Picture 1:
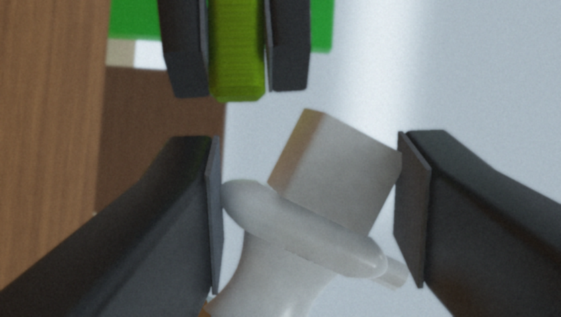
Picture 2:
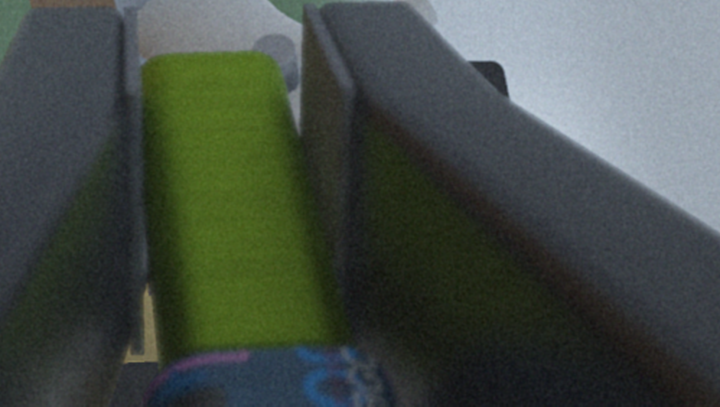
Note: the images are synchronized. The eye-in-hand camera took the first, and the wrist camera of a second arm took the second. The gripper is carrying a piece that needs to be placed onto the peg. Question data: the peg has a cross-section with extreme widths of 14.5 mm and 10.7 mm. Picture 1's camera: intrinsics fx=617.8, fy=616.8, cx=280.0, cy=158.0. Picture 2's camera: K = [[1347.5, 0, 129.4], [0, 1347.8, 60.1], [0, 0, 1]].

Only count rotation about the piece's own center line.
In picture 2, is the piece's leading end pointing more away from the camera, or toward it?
toward

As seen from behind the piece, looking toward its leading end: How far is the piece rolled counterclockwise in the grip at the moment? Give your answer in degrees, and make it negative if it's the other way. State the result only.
-12

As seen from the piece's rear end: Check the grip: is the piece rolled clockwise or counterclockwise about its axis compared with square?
clockwise

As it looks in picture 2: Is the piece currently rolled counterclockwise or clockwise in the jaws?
counterclockwise
